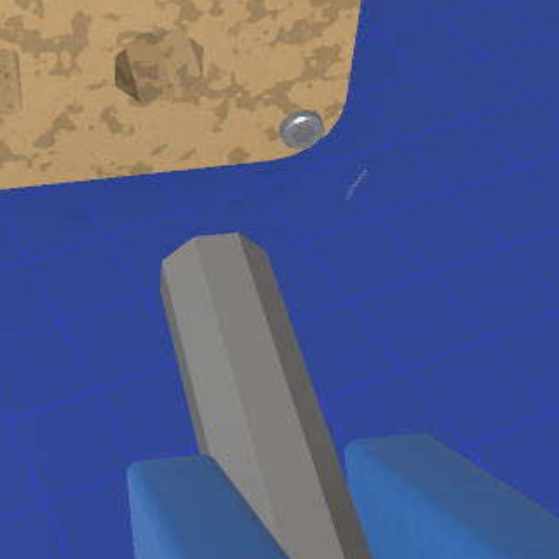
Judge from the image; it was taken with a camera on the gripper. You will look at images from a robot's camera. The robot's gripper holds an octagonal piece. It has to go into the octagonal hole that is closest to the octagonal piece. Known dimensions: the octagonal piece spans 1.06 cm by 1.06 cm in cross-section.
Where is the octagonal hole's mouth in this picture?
(158, 67)
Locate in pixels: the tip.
(210, 265)
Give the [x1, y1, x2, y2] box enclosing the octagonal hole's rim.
[114, 29, 203, 102]
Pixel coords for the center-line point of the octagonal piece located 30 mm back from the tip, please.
(287, 527)
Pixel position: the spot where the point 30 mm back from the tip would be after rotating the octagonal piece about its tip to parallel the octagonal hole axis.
(287, 528)
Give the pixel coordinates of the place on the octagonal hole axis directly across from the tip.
(214, 253)
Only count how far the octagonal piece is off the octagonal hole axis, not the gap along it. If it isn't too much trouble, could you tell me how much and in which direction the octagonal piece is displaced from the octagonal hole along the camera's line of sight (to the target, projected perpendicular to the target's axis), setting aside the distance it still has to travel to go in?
1.7 mm away from the camera
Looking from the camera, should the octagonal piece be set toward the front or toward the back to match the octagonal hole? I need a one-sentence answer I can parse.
It should be set toward the front.
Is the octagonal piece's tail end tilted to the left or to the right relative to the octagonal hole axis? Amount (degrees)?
0°
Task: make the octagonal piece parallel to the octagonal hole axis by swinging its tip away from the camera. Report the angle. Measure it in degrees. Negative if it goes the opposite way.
0
